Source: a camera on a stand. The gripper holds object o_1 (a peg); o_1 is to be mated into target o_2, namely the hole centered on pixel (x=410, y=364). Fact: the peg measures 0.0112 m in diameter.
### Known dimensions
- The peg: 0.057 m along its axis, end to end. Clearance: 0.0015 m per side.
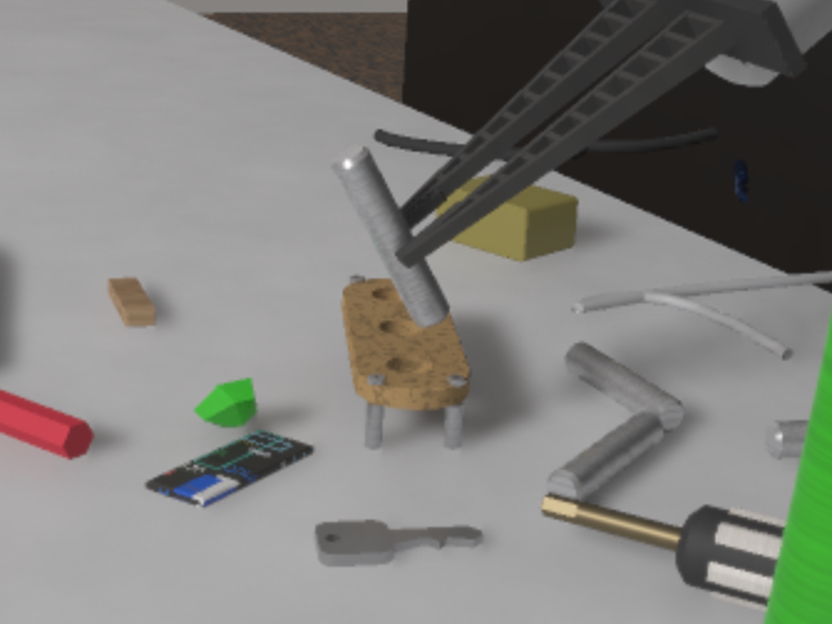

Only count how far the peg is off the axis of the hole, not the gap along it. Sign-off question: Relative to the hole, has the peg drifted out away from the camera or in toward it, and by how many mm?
In toward the camera, 14.1 mm
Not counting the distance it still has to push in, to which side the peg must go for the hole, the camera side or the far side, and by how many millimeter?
To the far side, 14.1 mm.
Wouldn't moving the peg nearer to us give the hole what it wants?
No
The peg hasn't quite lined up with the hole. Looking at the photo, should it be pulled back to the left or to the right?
It should be pulled back to the left.
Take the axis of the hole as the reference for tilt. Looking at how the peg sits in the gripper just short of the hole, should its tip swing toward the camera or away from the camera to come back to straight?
Its tip should swing 12° toward the camera.
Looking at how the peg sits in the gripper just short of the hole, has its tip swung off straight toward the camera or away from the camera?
Its tip has swung 12° away from the camera.
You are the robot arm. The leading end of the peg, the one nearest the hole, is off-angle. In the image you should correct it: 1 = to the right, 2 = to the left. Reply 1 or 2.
2
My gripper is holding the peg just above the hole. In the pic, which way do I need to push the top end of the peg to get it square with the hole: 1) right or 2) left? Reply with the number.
1
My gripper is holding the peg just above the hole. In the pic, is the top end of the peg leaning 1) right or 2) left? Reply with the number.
2
